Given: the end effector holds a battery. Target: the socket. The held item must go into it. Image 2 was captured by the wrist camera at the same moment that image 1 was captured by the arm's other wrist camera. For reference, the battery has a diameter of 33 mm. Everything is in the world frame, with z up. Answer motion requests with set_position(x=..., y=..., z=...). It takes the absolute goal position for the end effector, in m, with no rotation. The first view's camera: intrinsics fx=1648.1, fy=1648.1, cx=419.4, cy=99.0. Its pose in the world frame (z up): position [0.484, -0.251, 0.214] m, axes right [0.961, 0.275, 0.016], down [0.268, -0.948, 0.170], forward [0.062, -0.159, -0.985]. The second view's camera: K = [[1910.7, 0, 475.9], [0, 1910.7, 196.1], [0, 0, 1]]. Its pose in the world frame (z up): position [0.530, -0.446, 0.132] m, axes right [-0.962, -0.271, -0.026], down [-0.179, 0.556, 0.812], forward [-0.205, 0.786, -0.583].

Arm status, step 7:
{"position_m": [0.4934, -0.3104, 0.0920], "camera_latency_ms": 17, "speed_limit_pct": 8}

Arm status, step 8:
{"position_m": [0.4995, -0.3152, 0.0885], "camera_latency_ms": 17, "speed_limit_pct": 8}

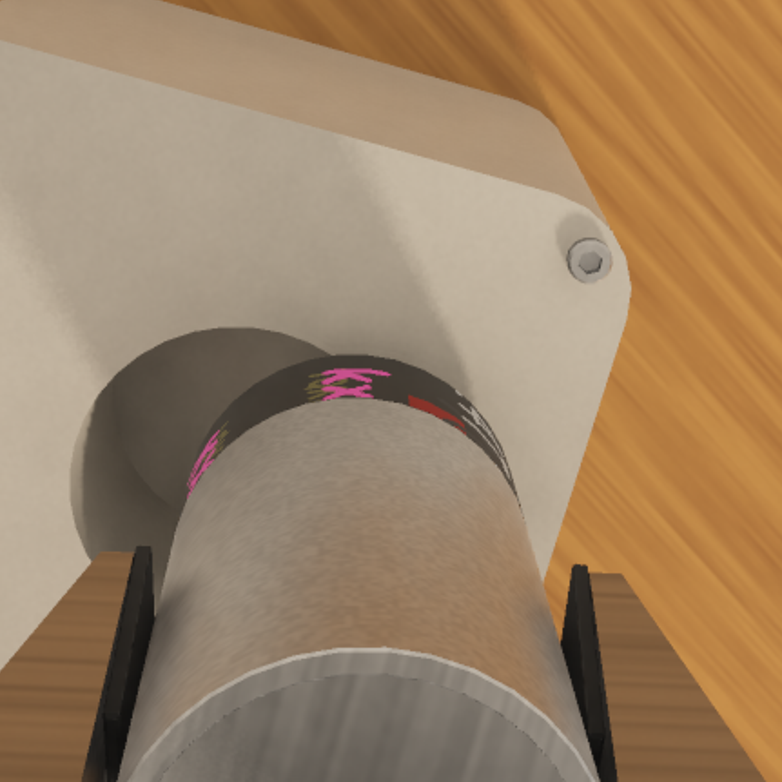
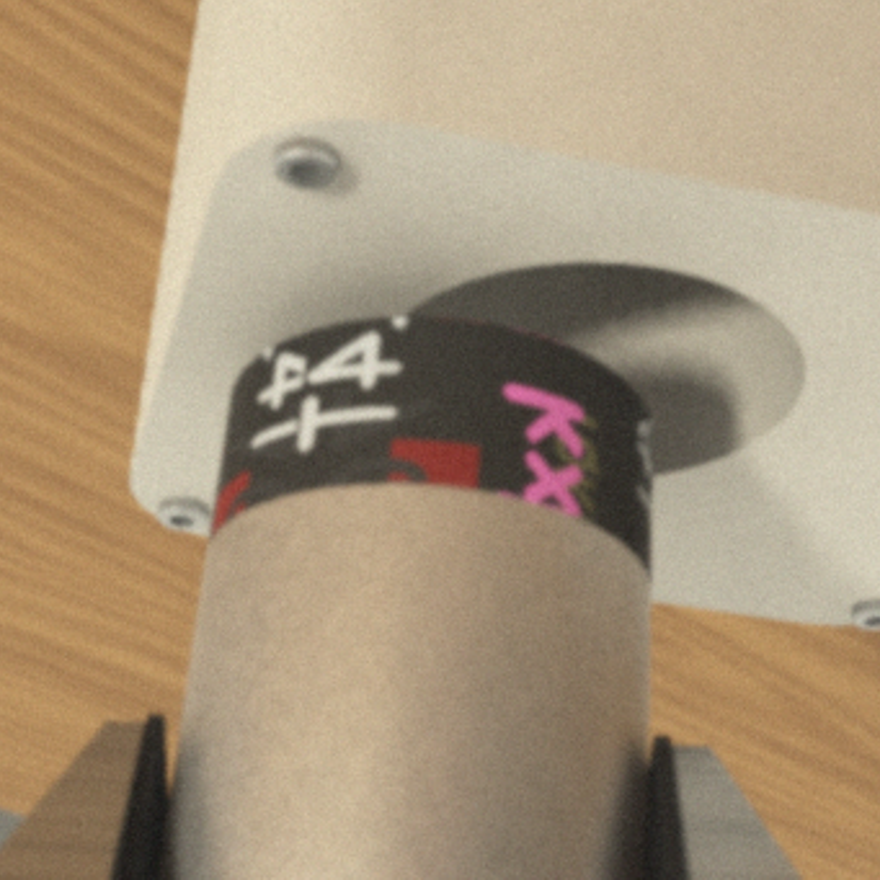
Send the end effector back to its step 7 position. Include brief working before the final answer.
Now at [0.4995, -0.3152, 0.0885]
Move by [-0.0061, 0.0048, 0.0035]
x: 0.4995 - 0.0061 = 0.4934
y: -0.3152 + 0.0048 = -0.3104
z: 0.0885 + 0.0035 = 0.0920
Answer: set_position(x=0.4934, y=-0.3104, z=0.0920)
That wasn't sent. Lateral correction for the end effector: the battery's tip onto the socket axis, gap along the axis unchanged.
set_position(x=0.4881, y=-0.3176, z=0.0885)
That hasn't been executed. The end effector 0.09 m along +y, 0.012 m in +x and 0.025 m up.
set_position(x=0.5115, y=-0.2252, z=0.1135)
